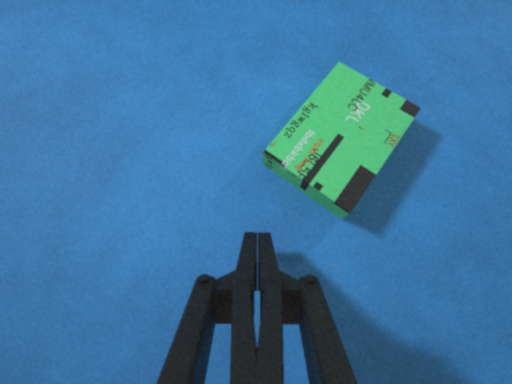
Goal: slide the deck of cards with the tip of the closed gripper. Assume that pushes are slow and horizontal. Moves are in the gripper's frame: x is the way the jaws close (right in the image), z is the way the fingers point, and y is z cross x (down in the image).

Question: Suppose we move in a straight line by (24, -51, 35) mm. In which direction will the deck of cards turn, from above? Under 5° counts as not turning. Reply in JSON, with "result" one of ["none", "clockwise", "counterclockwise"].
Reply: {"result": "clockwise"}

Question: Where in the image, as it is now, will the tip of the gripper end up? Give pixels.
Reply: (293, 151)

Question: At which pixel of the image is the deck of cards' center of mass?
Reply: (340, 136)

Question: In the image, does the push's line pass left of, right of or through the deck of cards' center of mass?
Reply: Left of it

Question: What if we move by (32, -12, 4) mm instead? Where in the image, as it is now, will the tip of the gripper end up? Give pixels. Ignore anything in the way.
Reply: (311, 224)

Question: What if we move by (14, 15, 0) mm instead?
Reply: (280, 266)
